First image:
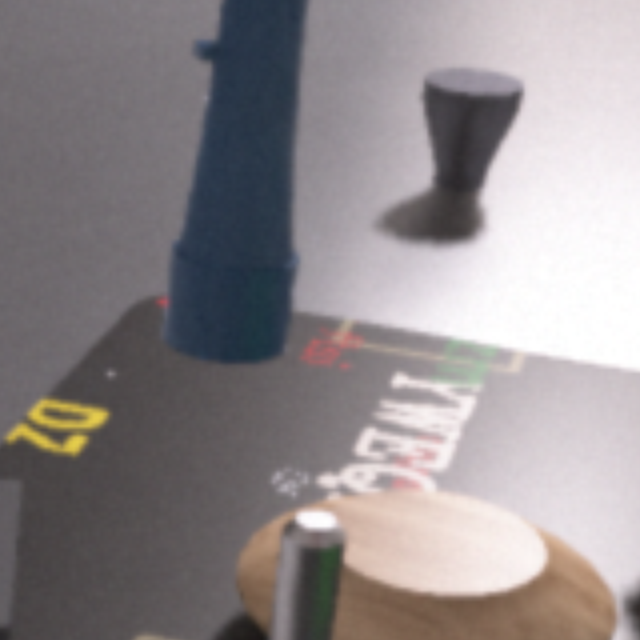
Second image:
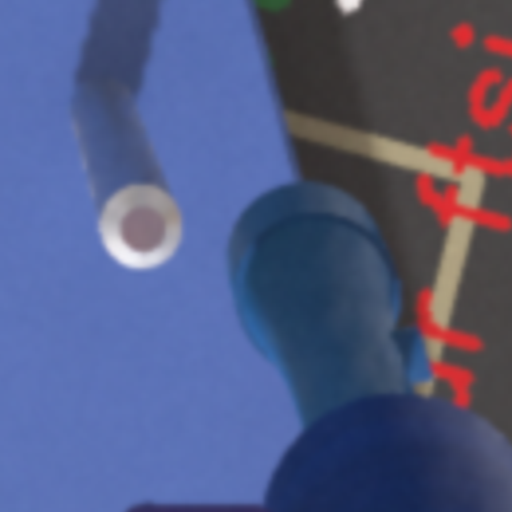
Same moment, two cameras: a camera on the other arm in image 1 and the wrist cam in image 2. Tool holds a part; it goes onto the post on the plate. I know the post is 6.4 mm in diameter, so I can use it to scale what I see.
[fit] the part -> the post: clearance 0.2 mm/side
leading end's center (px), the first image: [224, 343]
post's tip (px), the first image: [316, 519]
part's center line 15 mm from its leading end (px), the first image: [244, 178]
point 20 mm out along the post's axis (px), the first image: [341, 324]
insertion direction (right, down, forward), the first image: [-0.04, 0.84, 0.55]
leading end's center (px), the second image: [305, 260]
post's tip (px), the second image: [142, 229]
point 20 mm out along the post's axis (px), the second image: [162, 288]
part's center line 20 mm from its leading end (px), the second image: [335, 345]
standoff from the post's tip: 0.0180 m
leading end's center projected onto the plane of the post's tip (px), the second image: [276, 209]
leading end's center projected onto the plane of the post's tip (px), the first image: [207, 519]

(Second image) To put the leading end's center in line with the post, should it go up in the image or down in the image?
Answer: down

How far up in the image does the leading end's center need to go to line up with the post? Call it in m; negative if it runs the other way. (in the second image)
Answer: -0.0016

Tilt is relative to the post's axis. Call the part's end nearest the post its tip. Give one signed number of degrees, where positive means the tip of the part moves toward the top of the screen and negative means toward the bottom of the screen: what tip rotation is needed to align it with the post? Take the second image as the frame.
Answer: -3

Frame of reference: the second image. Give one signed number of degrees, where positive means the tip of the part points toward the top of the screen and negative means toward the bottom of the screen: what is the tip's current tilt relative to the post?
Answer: 3

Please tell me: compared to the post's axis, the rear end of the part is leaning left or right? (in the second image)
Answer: left
